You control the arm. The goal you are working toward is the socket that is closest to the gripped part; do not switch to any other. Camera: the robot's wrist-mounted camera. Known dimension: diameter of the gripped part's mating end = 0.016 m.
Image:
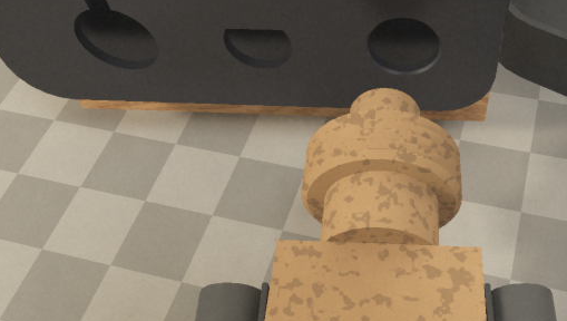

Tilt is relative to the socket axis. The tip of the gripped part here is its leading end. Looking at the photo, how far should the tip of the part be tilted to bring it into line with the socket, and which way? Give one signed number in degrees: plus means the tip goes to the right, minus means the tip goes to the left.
2°

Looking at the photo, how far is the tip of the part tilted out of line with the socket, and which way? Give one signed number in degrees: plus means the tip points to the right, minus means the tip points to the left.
-2°

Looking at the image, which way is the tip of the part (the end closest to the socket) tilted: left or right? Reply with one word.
left

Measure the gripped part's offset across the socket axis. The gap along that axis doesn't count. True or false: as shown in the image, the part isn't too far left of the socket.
False

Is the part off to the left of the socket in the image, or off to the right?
It's off to the left.

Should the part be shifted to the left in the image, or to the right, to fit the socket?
It should be shifted to the right.

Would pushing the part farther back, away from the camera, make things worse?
Yes

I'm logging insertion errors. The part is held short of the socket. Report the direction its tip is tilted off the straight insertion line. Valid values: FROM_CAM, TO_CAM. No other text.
FROM_CAM

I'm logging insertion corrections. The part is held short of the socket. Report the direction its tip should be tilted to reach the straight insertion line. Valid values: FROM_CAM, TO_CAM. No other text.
TO_CAM
